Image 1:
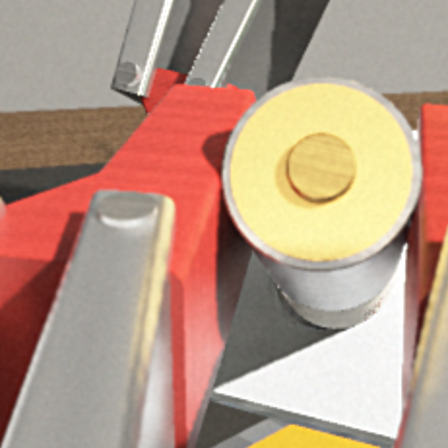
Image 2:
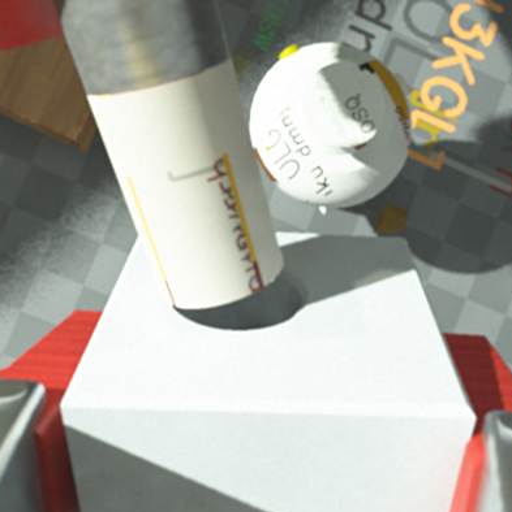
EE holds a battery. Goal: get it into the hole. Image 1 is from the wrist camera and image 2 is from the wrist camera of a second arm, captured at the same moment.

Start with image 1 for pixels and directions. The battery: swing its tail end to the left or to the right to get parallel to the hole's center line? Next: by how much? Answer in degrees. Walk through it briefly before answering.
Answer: Tip at (338, 269)
50 mm back along its center line: (327, 203)
If it were straight, that would be at (214, 159)
The difference has a component of 109.3 px to the right
At about 8.83 px/mm, that's 109.3 / 8.83 = 12.4 mm
Its tail end leans asin(12.4 / 50) = 14° that way, so its tip points to the left
Final answer: Left, 14 degrees
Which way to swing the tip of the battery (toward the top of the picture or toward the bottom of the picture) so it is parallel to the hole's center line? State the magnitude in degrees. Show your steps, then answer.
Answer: Tip at (338, 269)
50 mm back along its center line: (327, 203)
If it were straight, that would be at (214, 159)
The difference has a component of 47.0 px toward the bottom of the picture
At about 8.84 px/mm, that's 47.0 / 8.84 = 5.3 mm
Its tail end leans asin(5.3 / 50) = 6° that way, so its tip points toward the top of the picture
Final answer: Down, 6 degrees
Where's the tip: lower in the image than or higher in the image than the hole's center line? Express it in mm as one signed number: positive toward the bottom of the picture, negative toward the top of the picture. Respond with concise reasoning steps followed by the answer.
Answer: Tip at (338, 269), hole at (328, 268)
Gap along the axis ≈ 2.4 mm
Pushed straight in, it lands at (342, 272)
Its miss has a component of 4.6 px toward the bottom of the picture
Scale that way ≈ 6.21 px/mm
Offset = 4.6 / 6.21 = 0.7 mm
Final answer: 0.7
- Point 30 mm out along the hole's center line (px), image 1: (265, 214)
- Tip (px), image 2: (223, 278)
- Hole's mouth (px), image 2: (239, 293)
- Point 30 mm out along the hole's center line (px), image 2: (239, 82)
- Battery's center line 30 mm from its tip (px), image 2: (156, 65)
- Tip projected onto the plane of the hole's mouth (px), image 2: (223, 292)
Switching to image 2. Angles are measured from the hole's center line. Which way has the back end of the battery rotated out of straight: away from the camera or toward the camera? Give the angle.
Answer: Away from the camera, 4°
